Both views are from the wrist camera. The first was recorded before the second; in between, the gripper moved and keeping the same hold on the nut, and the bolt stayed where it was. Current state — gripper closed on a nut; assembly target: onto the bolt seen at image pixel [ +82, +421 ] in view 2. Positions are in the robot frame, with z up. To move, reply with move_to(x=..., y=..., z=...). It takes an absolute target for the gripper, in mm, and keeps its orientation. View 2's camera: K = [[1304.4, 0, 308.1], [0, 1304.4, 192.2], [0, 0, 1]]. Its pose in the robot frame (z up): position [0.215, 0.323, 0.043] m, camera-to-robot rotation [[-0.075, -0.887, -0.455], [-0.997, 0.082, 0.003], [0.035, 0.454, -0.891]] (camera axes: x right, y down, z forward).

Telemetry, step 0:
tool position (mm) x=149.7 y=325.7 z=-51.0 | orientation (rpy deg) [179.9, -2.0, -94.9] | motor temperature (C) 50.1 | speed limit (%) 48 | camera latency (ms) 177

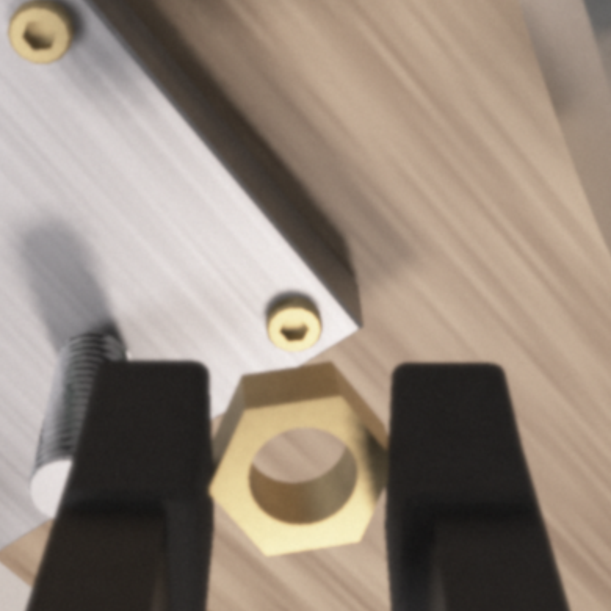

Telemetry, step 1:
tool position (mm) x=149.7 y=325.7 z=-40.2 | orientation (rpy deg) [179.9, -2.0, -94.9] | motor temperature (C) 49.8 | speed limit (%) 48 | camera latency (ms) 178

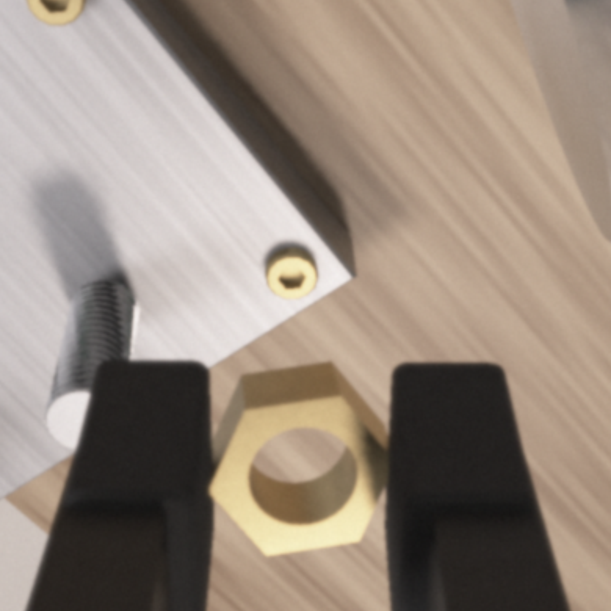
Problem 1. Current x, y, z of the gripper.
x=149.7 y=325.7 z=-40.2
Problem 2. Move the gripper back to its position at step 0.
move_to(x=149.7, y=325.7, z=-51.0)
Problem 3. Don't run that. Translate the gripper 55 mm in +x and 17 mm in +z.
move_to(x=204.7, y=325.7, z=-23.2)
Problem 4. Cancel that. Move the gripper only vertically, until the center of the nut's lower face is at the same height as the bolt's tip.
move_to(x=149.7, y=325.7, z=-61.9)
